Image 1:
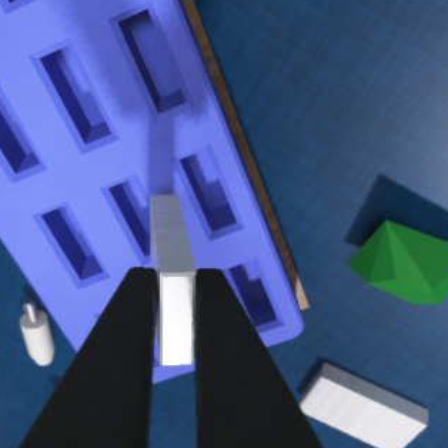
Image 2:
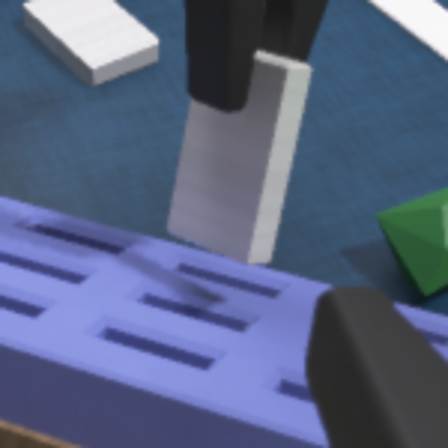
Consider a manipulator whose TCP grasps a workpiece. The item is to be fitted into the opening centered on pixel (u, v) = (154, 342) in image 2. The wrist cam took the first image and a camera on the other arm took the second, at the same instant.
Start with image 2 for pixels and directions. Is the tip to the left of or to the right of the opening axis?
right
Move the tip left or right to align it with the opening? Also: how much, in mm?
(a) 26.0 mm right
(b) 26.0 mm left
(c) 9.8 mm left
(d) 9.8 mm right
c
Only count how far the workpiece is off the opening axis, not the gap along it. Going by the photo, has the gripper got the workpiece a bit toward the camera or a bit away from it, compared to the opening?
A bit away from the camera, 28.4 mm.
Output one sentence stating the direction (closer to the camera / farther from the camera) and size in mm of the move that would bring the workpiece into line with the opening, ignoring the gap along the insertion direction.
Move it 28.4 mm closer to the camera.
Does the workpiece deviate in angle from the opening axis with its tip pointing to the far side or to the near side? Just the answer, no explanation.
near side
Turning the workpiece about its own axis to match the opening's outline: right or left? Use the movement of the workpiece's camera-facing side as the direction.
right
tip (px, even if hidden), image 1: (163, 234)
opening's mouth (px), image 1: (72, 247)
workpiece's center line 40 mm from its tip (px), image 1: (176, 313)
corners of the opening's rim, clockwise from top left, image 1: (39, 217), (64, 208), (103, 274), (80, 283)
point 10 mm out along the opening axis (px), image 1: (67, 264)
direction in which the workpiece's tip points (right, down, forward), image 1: [-0.11, -0.52, 0.85]
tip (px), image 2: (216, 248)
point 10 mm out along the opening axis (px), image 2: (161, 298)
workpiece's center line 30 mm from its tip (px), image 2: (243, 115)
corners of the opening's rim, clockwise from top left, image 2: (92, 332), (107, 319), (217, 351), (204, 366)
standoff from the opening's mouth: 11.7 mm
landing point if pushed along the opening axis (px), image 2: (208, 296)
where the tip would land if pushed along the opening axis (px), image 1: (164, 215)
